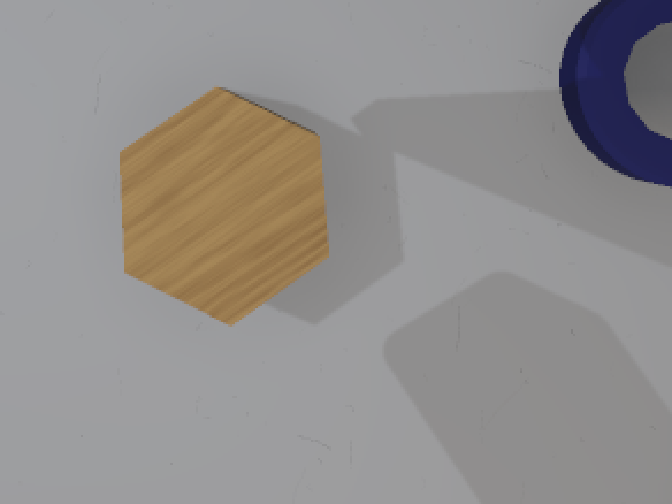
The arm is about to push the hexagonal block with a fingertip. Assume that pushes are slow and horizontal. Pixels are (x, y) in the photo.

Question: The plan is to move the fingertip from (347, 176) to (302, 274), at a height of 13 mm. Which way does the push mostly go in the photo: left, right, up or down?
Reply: down

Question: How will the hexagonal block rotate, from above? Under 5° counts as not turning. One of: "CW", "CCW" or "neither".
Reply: CW
